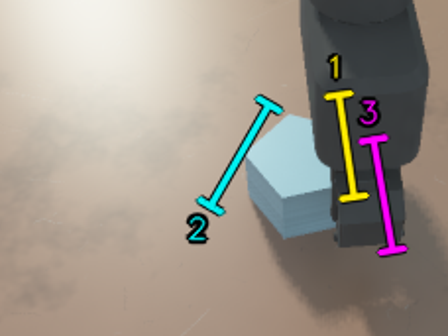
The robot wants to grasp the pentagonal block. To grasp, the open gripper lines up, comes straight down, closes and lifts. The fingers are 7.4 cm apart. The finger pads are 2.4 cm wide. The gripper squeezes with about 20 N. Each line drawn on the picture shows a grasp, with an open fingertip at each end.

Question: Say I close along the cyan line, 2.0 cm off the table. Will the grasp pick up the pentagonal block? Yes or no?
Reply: No
